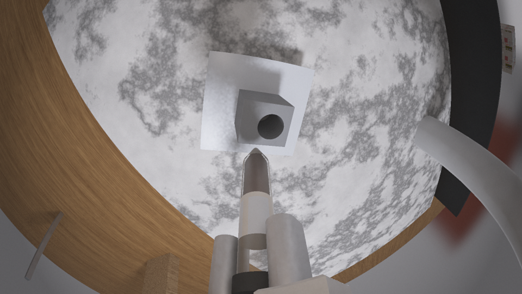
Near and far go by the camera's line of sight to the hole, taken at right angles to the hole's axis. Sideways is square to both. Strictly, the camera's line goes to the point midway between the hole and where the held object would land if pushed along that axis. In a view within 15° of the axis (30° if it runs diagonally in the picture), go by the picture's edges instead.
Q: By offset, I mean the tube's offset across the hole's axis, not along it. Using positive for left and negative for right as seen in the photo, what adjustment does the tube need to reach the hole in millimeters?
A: -17.9 mm

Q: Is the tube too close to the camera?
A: No.

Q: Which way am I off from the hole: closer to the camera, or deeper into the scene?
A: Deeper into the scene.

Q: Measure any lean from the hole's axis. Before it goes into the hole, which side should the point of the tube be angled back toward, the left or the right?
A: It should be angled back toward the left.

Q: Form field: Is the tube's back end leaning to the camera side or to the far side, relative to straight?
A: The back end leans 2° to the far side.
